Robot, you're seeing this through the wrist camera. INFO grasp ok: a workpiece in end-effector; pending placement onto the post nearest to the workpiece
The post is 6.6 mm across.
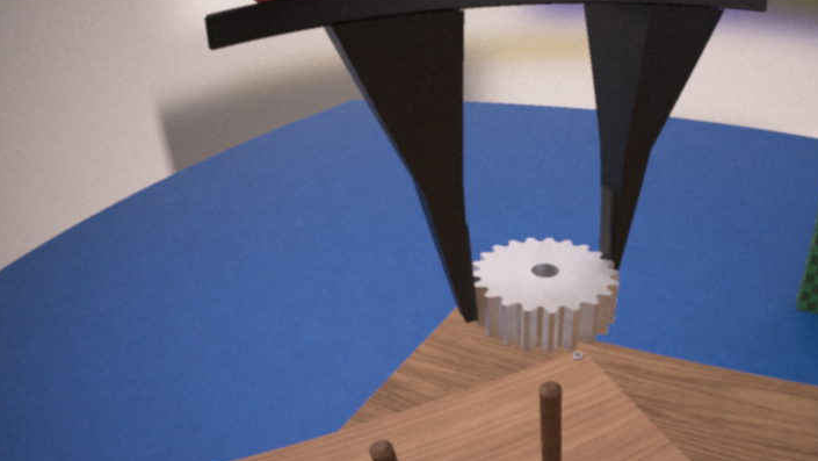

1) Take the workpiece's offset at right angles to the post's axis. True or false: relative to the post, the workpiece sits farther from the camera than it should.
True

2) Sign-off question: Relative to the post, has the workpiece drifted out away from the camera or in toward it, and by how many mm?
Out away from the camera, 2.6 mm

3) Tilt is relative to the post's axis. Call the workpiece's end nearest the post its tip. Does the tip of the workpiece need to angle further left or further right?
Further right

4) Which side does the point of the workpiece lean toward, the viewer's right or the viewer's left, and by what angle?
The viewer's left, 3°

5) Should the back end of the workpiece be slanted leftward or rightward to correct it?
It should be slanted leftward.

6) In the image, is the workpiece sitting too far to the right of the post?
No
